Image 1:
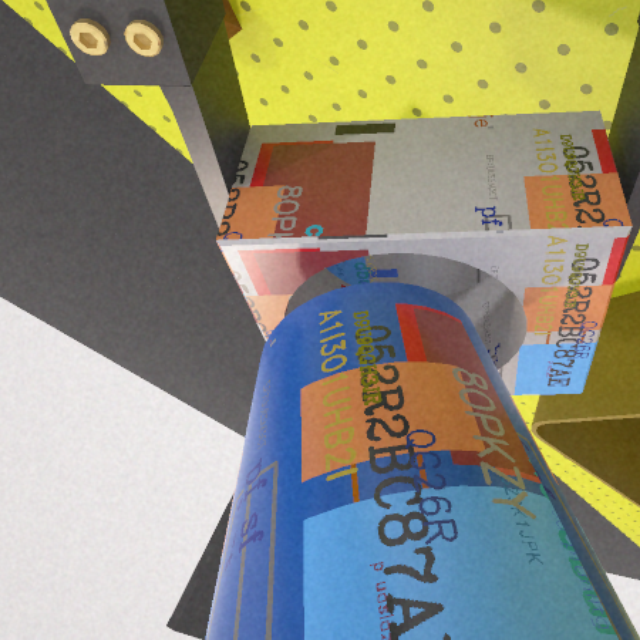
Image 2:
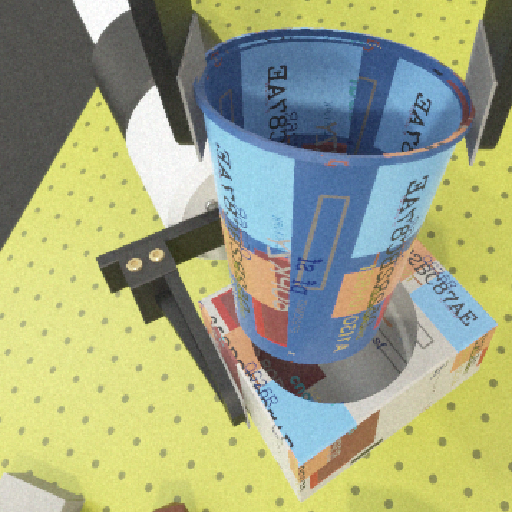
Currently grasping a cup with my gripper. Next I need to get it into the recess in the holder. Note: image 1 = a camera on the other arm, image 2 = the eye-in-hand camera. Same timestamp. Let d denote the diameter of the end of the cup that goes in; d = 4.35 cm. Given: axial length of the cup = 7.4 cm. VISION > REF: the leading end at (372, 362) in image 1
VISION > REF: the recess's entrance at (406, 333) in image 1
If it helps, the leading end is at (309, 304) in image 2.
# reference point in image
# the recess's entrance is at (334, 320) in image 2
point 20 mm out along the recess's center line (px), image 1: (403, 417)
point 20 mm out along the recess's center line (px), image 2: (335, 285)
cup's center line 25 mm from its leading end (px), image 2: (317, 240)
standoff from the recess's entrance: 9.8 mm
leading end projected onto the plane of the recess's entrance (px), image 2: (310, 320)
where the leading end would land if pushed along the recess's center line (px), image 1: (375, 322)
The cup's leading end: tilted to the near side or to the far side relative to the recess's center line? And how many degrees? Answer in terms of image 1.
9° to the far side
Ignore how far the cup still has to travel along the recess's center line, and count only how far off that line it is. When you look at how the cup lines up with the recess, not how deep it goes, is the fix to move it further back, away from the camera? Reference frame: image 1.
Yes
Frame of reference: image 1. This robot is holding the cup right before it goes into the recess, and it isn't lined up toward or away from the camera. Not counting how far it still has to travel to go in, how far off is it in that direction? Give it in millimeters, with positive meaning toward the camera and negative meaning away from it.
+3.4 mm
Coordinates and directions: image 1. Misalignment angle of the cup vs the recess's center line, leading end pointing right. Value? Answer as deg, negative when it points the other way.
-10
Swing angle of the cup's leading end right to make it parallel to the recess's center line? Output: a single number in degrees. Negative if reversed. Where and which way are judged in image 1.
10
